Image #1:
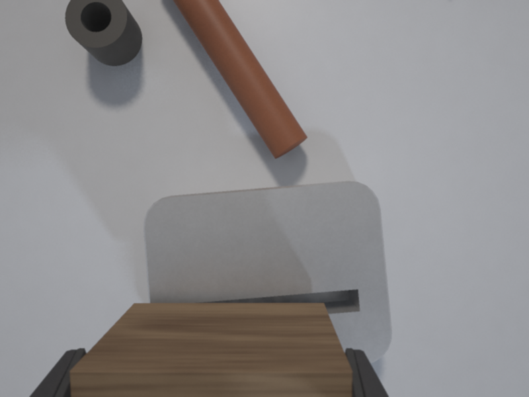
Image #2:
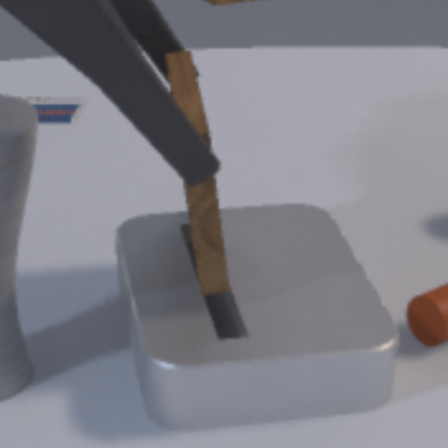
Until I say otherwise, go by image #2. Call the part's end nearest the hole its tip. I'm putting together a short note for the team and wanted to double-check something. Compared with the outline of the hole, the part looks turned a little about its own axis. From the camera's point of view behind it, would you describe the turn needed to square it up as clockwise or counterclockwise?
Counterclockwise
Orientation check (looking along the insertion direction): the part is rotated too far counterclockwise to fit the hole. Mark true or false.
False
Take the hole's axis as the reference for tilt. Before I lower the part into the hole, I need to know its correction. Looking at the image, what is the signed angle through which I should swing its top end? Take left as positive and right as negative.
-7°
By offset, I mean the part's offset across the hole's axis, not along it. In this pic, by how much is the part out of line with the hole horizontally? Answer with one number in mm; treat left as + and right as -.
+1.6 mm
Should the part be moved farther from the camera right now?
No
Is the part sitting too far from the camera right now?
Yes
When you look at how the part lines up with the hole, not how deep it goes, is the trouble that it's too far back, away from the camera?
Yes
